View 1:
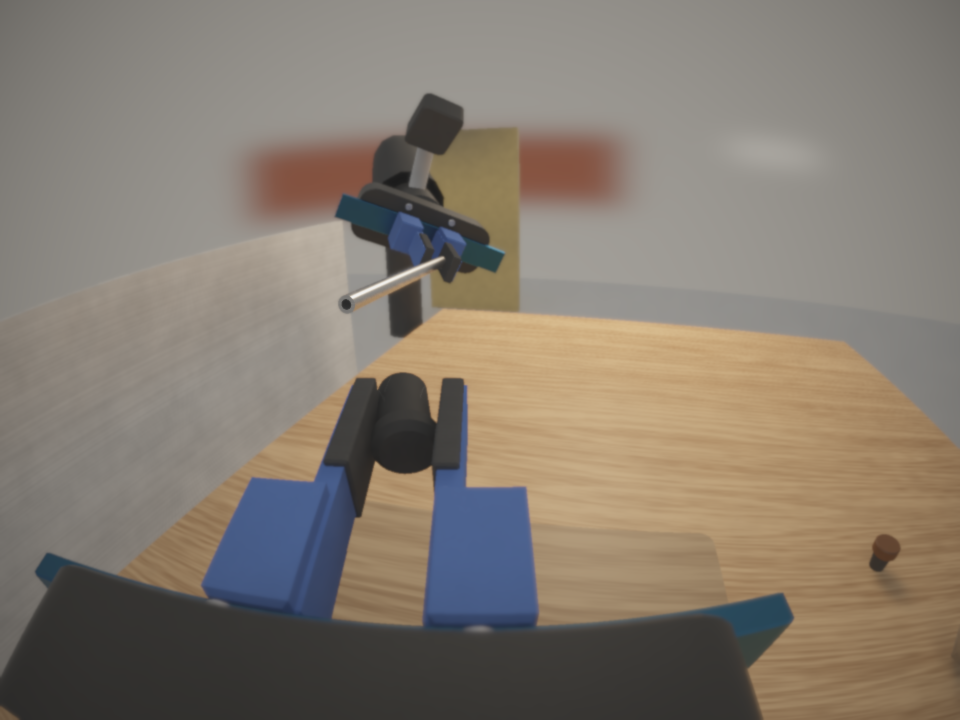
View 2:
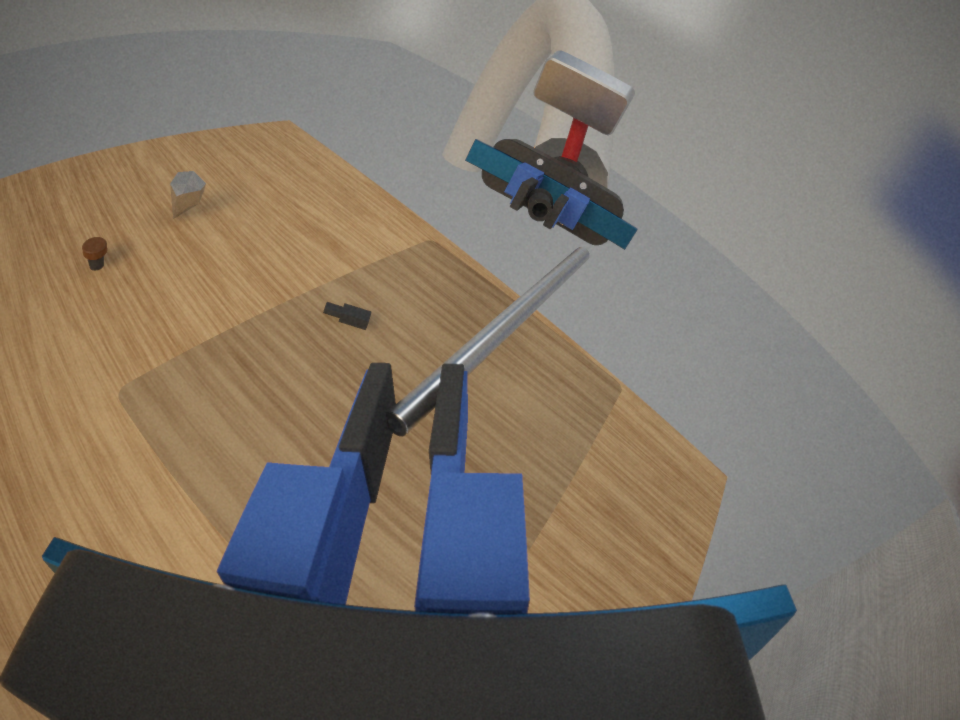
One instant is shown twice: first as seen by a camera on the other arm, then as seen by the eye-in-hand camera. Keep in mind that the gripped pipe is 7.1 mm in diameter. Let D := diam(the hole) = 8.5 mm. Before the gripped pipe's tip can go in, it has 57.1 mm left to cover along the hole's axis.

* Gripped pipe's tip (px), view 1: [346, 304]
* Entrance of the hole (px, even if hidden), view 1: [402, 393]
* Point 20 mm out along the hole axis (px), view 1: [399, 356]
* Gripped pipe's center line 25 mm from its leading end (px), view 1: [373, 292]
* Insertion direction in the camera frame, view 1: [0.18, 0.49, -0.85]
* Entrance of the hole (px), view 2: [539, 210]
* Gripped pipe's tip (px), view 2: [582, 254]
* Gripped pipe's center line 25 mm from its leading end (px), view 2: [561, 272]
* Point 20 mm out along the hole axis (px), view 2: [540, 219]
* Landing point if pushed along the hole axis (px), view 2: [572, 221]
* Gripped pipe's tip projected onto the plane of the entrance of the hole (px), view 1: [331, 389]
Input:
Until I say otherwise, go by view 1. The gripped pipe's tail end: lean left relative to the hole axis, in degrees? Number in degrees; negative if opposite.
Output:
-23
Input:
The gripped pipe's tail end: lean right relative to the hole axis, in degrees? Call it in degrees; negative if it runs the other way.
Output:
23
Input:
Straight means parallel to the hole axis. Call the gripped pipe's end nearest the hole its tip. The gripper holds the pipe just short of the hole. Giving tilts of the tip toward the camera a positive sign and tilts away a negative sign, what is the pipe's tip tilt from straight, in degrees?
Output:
+8°
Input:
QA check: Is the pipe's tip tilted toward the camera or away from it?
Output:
The tip is tilted 8° toward the camera.
